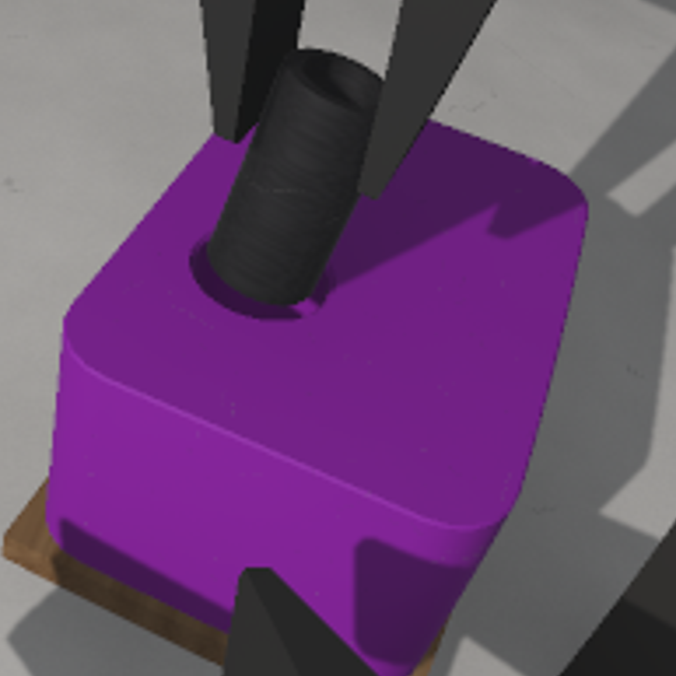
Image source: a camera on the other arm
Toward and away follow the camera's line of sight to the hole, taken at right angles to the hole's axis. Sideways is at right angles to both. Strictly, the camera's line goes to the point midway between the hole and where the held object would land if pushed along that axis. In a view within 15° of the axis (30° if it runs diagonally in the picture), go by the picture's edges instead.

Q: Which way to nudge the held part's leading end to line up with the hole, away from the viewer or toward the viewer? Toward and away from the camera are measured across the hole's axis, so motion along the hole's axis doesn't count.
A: away
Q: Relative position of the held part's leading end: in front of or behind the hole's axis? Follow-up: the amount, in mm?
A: in front, 1.3 mm
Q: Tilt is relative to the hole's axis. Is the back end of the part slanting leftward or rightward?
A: It slants rightward.
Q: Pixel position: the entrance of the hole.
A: (263, 269)
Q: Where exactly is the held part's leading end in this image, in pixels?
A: (261, 265)
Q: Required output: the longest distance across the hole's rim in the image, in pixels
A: 138 px
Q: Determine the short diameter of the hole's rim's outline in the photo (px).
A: 87 px
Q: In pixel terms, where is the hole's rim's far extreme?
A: (272, 228)
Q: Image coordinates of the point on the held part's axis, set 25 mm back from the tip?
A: (333, 104)
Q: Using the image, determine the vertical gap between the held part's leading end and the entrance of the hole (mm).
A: 1.5 mm
